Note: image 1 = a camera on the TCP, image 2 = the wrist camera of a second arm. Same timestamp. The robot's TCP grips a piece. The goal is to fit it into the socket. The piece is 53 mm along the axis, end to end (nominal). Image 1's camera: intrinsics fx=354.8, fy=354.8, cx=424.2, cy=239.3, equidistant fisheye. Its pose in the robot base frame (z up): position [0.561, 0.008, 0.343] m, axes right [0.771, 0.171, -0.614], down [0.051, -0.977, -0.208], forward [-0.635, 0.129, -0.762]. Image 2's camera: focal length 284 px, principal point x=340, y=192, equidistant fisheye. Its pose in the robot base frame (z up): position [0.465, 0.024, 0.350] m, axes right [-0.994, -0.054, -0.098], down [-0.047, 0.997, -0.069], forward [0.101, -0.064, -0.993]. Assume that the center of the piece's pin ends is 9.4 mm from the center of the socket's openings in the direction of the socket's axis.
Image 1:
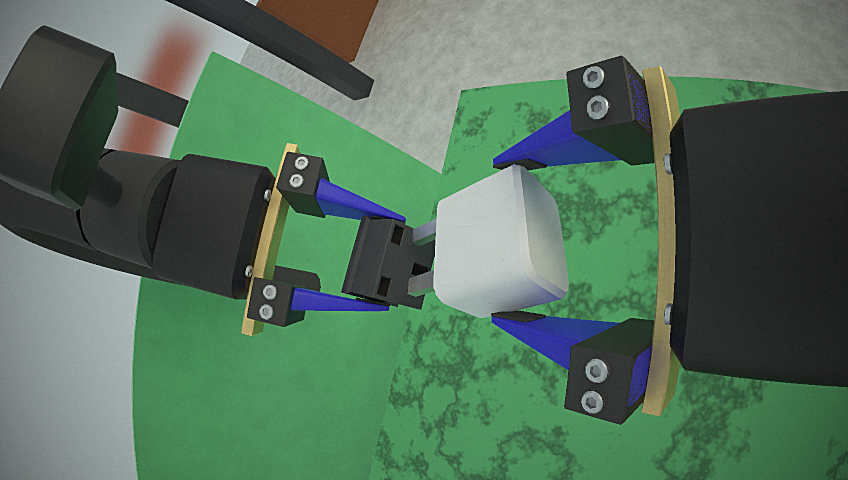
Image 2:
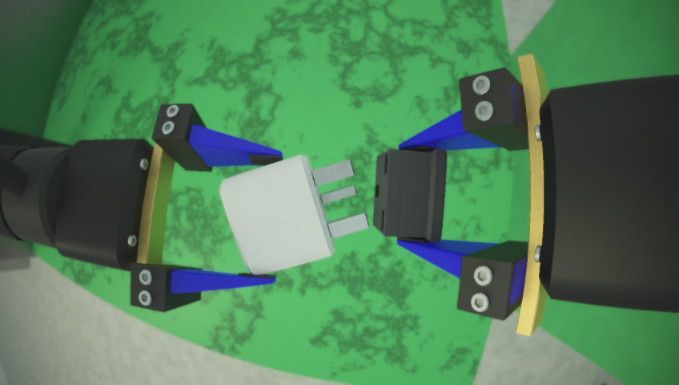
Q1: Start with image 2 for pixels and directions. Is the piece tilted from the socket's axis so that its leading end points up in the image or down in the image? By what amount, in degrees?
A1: Up, 19.8°

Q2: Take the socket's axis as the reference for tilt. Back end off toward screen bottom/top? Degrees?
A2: Toward screen bottom, 19.8°

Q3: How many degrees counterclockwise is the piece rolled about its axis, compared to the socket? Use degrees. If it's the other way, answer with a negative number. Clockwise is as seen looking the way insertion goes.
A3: -5.2

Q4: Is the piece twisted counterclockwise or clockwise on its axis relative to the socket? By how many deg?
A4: Clockwise, 5.2°

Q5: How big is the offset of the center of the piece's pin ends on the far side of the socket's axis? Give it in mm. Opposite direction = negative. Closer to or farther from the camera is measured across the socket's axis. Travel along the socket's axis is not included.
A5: 3.9
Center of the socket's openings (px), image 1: x=408, y=266
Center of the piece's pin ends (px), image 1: x=429, y=270
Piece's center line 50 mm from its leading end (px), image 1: x=537, y=231
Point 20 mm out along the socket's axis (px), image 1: x=441, y=270
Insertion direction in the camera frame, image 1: [-0.67, -0.02, 0.74]
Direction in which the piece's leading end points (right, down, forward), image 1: [-0.71, 0.30, 0.63]
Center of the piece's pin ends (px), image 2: x=357, y=190
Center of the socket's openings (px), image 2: x=379, y=191
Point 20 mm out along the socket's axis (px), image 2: x=332, y=188
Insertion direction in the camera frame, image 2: [1.00, 0.06, 0.04]
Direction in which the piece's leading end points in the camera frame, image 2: [0.96, -0.29, 0.03]
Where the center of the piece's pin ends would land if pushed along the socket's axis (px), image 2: x=378, y=191
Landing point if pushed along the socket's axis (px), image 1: x=414, y=268
